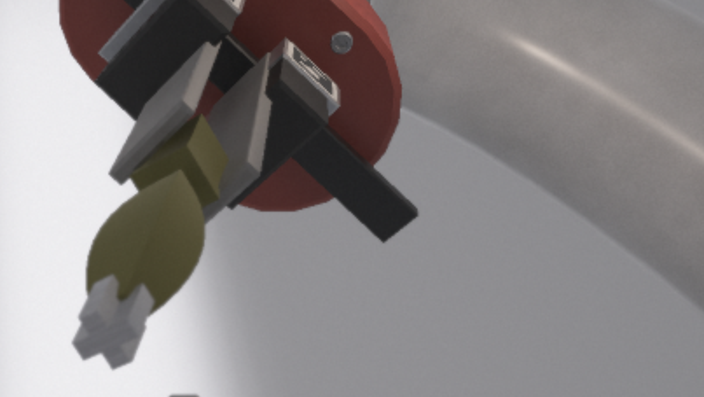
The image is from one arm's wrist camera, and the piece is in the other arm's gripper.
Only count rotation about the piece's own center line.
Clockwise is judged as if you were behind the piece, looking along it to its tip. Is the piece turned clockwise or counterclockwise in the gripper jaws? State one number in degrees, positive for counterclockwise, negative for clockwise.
16
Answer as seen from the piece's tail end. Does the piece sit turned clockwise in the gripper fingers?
no
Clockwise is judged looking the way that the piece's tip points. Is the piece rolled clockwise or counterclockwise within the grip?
counterclockwise
